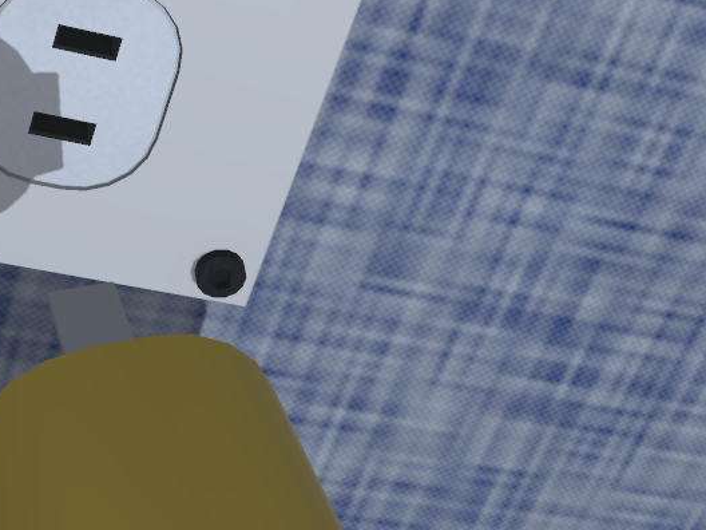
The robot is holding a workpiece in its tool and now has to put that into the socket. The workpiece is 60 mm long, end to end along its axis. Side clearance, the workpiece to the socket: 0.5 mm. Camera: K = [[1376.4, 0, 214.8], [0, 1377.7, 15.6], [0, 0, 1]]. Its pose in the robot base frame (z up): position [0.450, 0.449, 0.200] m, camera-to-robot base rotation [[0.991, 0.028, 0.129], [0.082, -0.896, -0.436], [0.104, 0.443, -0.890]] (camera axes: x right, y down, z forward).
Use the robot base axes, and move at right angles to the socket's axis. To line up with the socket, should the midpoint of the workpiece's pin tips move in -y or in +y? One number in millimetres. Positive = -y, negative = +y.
-3.1
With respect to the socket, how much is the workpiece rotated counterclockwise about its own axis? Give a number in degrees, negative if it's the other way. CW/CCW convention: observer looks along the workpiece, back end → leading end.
+17
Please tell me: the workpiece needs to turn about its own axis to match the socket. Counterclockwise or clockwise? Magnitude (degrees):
17° clockwise
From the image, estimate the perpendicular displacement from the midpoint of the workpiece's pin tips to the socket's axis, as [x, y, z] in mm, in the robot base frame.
[-0.4, 3.1, 0.0]
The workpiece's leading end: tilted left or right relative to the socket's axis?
Left
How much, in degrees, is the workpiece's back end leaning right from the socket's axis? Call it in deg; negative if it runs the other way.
+10
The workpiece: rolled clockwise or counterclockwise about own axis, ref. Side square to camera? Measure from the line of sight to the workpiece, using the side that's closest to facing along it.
Clockwise
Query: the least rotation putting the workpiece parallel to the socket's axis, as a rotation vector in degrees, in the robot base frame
[3, -10, 0]
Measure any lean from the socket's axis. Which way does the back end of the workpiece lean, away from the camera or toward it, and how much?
Toward the camera, 2 degrees.
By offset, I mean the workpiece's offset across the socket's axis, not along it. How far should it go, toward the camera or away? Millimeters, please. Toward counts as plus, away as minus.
+3.1 mm
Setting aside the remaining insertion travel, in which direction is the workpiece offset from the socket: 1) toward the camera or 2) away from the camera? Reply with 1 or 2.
2
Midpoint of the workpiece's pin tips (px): [83, 345]
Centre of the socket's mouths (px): [74, 86]
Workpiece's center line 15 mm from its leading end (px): [115, 449]
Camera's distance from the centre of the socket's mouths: 17.5 cm
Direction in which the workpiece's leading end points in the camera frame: [-0.27, -0.40, 0.88]
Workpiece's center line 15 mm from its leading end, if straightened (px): [86, 457]
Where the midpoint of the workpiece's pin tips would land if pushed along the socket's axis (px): [76, 107]
